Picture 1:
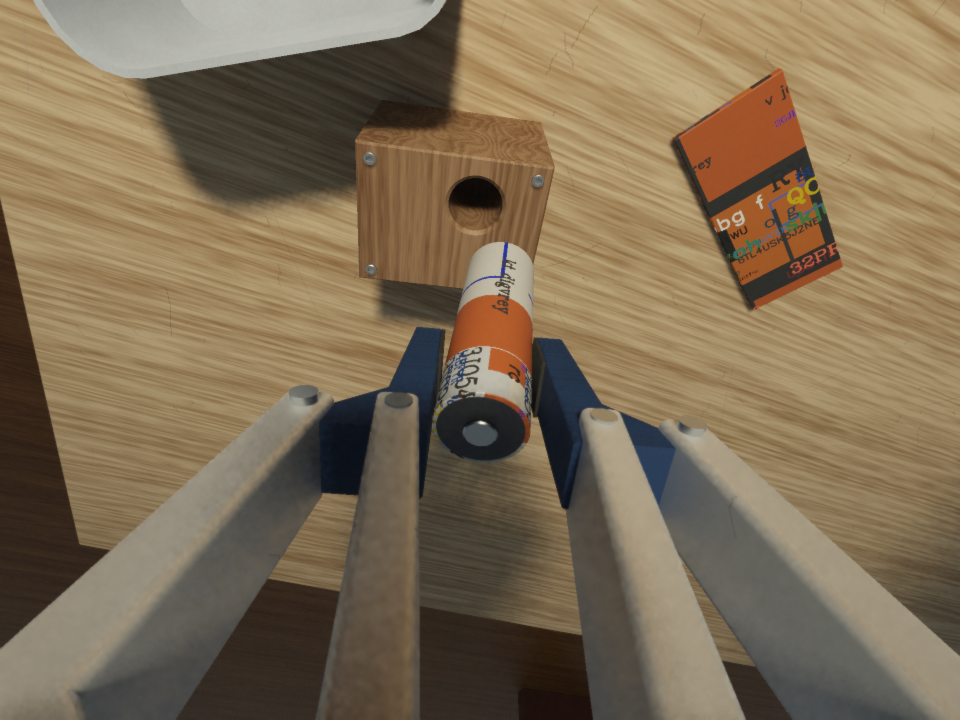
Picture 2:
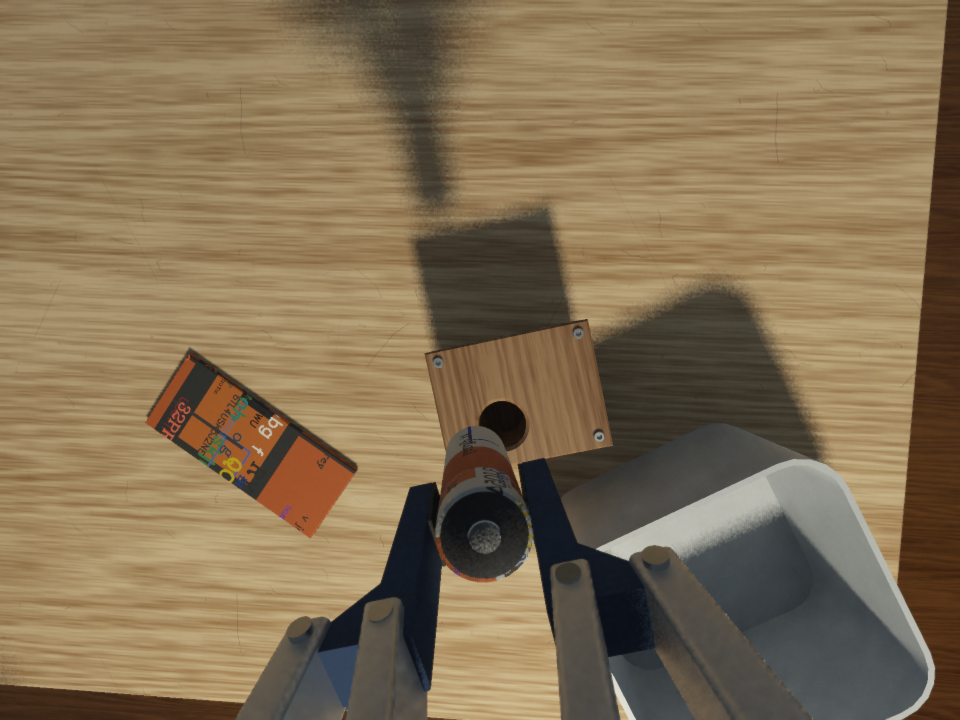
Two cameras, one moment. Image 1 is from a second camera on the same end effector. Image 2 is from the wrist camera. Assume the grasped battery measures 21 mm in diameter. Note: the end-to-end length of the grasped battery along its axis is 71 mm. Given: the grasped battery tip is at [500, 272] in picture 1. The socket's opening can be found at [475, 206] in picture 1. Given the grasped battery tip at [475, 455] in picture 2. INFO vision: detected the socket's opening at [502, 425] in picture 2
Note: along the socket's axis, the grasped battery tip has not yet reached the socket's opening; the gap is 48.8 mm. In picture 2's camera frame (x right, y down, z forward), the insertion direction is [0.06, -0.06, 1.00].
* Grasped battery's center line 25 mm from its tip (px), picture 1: [495, 314]
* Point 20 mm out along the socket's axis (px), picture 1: [474, 228]
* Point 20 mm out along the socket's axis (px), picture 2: [501, 434]
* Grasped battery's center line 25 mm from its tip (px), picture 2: [477, 475]
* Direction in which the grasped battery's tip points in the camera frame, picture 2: [-0.04, -0.05, 1.00]
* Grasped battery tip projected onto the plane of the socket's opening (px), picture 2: [482, 428]
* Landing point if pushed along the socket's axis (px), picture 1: [497, 209]
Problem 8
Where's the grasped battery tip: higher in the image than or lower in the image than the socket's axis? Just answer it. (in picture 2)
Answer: Lower
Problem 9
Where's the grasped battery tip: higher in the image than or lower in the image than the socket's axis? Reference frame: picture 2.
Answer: Lower
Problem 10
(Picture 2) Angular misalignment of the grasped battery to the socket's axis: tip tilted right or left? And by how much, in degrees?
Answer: 5 degrees left
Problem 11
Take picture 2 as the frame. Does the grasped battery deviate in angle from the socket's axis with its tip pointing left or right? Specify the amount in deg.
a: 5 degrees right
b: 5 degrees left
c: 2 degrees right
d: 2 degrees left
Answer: b
